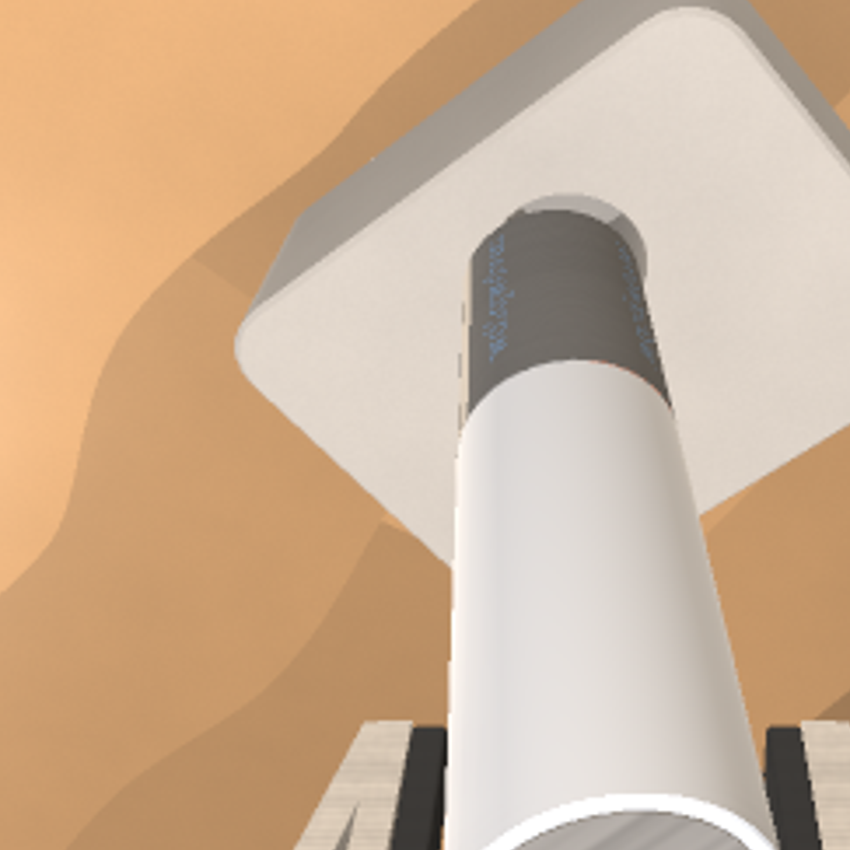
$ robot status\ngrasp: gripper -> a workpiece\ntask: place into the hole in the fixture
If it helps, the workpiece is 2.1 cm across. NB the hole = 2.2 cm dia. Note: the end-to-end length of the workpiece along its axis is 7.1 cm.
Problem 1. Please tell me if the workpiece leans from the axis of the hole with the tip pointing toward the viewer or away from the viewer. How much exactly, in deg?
1° away

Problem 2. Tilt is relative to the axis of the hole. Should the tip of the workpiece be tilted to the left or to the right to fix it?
The tip should be tilted to the right.

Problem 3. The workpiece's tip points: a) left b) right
a

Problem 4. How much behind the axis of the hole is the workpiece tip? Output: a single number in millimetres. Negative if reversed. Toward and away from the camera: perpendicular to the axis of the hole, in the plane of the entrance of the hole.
-9

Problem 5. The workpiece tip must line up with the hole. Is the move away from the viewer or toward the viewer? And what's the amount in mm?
9 mm away

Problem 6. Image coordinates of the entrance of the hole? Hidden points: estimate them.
(568, 263)

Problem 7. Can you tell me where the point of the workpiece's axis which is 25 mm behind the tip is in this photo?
(566, 426)

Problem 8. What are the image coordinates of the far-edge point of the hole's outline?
(563, 330)

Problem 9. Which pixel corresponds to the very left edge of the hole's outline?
(489, 258)

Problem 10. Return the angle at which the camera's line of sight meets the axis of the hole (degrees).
32

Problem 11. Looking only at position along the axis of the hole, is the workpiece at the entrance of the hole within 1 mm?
No

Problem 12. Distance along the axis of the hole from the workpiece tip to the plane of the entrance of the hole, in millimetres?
21 mm

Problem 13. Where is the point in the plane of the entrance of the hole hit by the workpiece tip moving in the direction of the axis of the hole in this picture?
(559, 202)

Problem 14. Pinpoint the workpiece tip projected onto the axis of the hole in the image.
(563, 354)

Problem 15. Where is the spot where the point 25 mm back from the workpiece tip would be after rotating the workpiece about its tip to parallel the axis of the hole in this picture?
(540, 428)

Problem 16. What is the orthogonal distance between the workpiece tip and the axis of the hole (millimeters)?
10
